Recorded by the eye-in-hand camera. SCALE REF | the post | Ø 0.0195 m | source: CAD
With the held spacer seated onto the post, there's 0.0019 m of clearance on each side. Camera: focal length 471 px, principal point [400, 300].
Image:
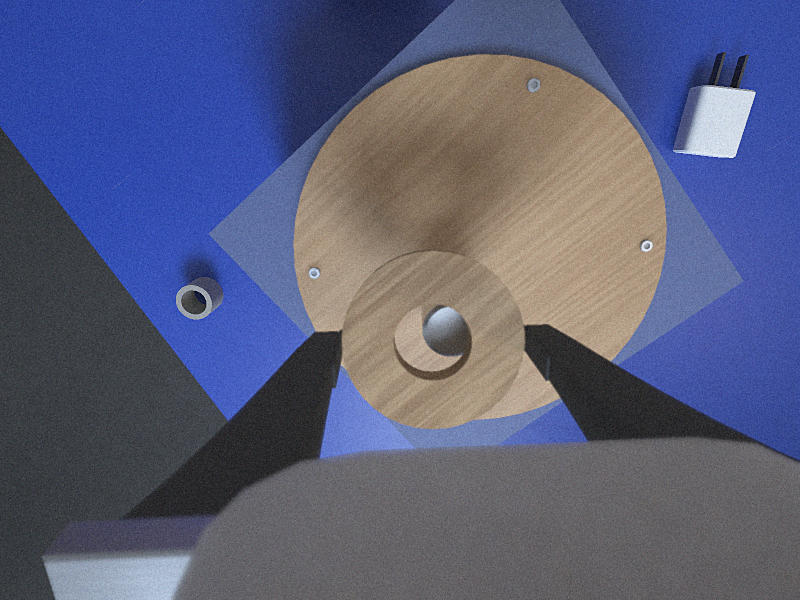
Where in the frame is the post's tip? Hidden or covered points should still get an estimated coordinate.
[452, 331]
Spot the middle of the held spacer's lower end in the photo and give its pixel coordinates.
[431, 335]
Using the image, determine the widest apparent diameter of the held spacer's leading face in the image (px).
172 px
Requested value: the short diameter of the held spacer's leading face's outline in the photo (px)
166 px
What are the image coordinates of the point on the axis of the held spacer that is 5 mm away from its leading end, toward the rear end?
[432, 339]
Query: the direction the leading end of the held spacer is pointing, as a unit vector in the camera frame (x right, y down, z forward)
[0.02, -0.16, 0.99]
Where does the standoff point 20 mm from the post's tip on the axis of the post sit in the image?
[457, 357]
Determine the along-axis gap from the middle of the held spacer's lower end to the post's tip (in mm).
6 mm
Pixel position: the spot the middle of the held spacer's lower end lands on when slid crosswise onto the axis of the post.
[453, 338]
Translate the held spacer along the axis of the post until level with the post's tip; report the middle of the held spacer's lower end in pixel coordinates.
[430, 328]
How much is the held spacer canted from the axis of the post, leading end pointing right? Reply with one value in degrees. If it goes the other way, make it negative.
-2
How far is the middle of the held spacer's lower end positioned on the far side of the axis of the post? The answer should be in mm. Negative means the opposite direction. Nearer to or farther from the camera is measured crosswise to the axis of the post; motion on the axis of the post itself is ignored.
-2
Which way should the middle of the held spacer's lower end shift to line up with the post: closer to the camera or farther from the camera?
Farther
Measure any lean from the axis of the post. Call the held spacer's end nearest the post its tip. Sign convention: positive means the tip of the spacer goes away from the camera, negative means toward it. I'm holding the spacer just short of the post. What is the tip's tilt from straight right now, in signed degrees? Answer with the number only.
9
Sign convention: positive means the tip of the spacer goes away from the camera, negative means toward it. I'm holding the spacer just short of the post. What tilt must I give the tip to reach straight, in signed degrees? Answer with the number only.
-9
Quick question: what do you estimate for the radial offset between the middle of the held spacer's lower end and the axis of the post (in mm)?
7 mm
